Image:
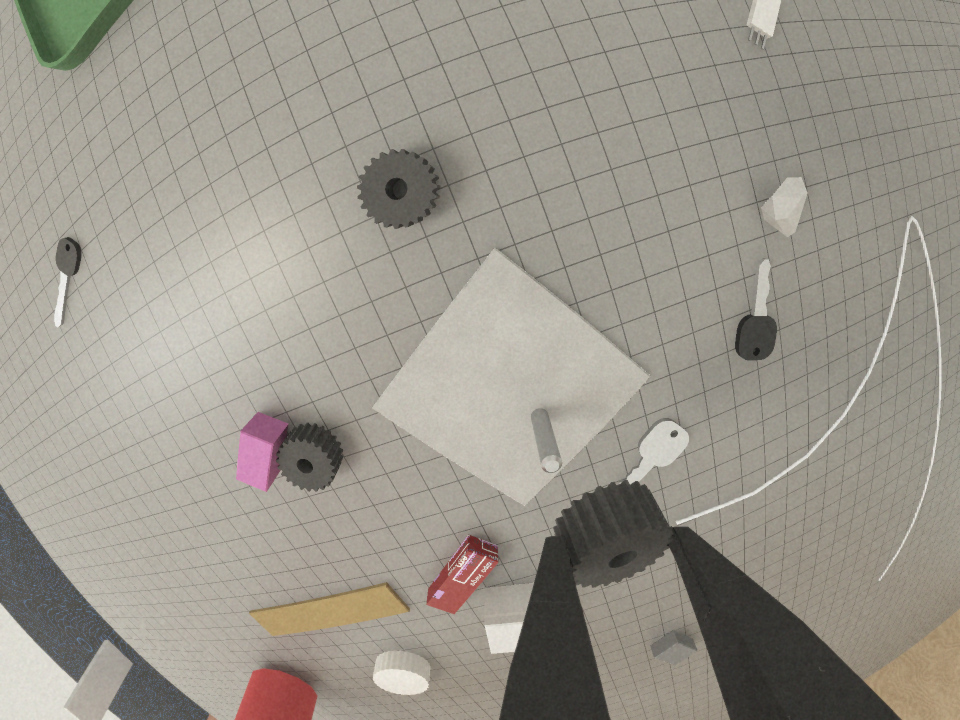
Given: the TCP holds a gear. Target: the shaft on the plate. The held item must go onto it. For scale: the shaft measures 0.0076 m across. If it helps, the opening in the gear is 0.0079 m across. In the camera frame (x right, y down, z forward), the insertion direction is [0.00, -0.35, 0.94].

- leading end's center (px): (603, 514)
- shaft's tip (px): (552, 466)
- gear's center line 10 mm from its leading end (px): (616, 544)
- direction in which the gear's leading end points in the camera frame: [-0.18, -0.56, 0.81]
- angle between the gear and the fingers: 17.7°
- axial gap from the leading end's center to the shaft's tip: 39.3 mm
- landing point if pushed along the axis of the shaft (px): (577, 442)
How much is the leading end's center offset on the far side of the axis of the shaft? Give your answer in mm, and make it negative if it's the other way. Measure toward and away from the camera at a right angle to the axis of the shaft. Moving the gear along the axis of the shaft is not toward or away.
-6.6
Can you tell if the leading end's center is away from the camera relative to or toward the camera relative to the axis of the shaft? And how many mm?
6.6 mm toward
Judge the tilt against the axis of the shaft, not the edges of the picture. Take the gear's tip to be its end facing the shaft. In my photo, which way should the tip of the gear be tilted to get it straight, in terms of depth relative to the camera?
Away from the camera
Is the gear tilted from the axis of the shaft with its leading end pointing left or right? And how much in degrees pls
5.0° left
